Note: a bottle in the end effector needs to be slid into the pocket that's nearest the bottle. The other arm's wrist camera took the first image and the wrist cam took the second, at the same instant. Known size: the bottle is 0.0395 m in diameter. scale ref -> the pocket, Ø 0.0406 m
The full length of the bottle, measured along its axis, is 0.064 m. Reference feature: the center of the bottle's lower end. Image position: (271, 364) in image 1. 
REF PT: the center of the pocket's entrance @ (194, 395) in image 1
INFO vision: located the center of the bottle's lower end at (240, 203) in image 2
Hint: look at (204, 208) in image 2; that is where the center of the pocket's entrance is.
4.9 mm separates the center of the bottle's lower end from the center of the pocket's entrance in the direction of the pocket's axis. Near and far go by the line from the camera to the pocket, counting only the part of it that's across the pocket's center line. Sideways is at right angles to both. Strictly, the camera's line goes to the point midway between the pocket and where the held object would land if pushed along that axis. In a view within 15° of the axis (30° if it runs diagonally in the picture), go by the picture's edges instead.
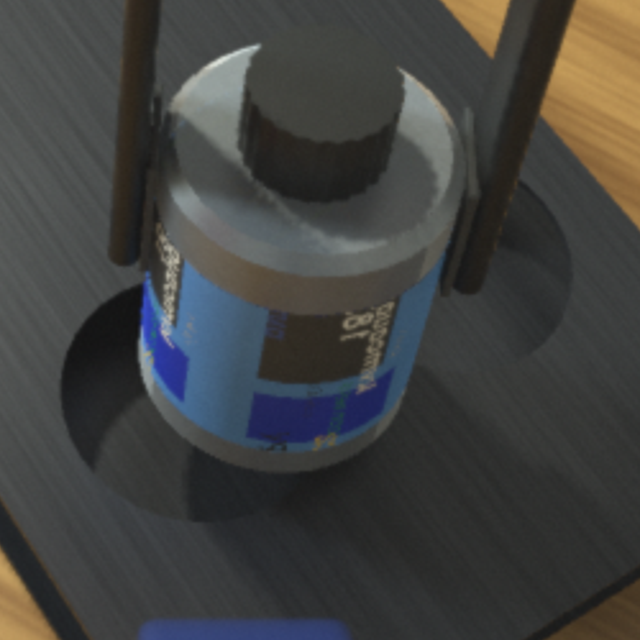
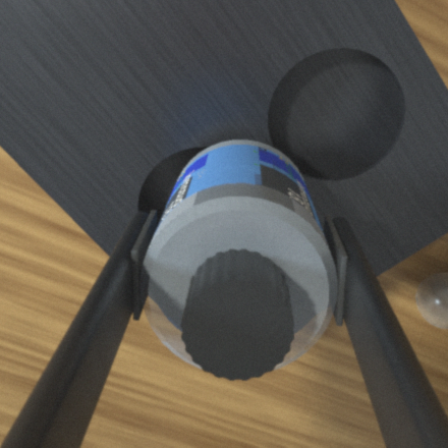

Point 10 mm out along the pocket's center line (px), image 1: (204, 366)

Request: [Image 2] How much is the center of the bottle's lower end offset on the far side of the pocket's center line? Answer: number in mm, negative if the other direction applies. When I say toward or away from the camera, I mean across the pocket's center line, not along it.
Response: -4

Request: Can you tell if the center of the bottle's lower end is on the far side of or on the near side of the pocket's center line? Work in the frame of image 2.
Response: Near side
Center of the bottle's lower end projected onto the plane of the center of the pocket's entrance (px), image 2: (239, 195)

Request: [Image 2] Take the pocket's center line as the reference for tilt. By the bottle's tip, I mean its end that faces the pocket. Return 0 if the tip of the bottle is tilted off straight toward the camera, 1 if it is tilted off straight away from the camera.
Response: 1

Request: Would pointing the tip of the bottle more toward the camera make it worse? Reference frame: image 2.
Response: No
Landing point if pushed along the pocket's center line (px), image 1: (265, 378)
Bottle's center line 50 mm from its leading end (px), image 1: (311, 151)
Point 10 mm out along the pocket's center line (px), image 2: (204, 225)

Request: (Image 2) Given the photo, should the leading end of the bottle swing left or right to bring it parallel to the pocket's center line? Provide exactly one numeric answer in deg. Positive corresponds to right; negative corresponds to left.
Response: -4

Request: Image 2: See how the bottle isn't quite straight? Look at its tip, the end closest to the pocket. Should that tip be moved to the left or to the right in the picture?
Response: Left
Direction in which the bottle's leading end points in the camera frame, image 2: [0.01, -0.22, 0.98]
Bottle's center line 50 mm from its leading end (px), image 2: (238, 290)

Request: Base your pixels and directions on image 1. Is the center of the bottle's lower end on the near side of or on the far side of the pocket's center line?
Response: Far side

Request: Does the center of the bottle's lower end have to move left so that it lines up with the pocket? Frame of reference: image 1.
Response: Yes

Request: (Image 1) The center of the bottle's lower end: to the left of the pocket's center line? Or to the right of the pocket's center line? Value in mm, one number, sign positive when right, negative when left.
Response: 9
